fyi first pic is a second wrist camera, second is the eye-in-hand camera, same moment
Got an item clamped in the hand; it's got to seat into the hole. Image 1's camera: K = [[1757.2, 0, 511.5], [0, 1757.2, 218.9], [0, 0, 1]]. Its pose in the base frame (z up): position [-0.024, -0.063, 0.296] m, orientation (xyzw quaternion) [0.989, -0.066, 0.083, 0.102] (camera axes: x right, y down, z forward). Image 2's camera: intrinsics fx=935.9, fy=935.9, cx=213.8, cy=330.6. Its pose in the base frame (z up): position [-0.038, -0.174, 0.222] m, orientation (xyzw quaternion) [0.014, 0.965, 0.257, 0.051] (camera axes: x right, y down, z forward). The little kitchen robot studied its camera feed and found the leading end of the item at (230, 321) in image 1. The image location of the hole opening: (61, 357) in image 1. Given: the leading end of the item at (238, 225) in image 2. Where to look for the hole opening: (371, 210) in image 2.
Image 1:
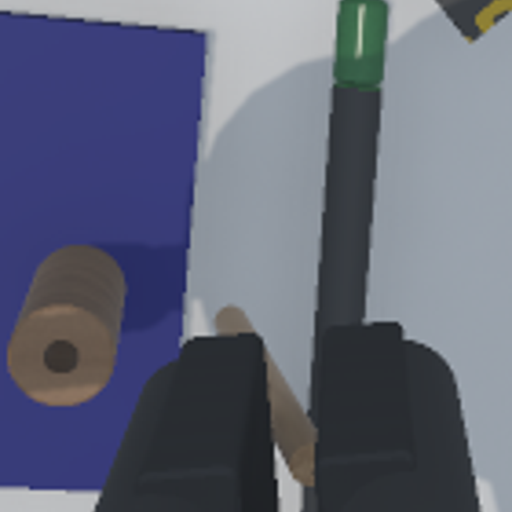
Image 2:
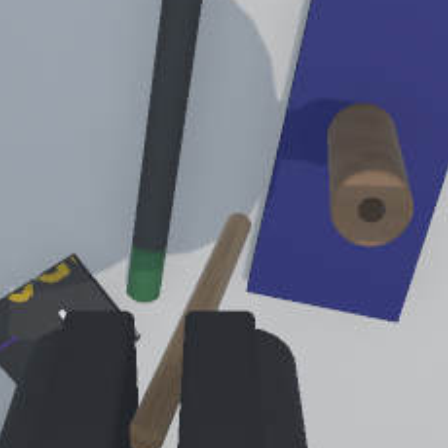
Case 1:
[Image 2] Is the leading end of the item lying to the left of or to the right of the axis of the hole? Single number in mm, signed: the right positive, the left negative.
-21
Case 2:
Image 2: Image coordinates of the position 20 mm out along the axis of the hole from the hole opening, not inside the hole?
(379, 266)
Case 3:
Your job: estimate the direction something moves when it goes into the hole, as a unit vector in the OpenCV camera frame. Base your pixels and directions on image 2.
[0.09, -0.50, 0.86]
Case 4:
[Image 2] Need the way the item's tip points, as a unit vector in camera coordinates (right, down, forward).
[0.20, -0.49, 0.85]
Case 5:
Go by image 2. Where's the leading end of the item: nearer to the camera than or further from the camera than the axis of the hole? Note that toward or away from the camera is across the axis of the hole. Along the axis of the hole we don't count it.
further
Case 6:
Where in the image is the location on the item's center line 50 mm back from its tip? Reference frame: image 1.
(299, 443)
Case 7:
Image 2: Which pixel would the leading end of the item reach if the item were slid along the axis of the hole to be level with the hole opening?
(239, 220)
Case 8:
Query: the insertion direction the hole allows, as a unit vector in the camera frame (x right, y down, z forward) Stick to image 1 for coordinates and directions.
[-0.18, -0.19, 0.97]
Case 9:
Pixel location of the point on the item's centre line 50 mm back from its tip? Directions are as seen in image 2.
(159, 403)
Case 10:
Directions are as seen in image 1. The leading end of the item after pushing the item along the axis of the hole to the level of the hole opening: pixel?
(230, 318)
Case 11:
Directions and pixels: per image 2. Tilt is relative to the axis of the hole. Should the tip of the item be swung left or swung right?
It should be swung left.
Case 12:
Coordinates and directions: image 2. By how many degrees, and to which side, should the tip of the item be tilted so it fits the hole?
6° to the left
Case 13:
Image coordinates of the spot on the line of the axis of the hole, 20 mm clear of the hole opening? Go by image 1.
(48, 405)
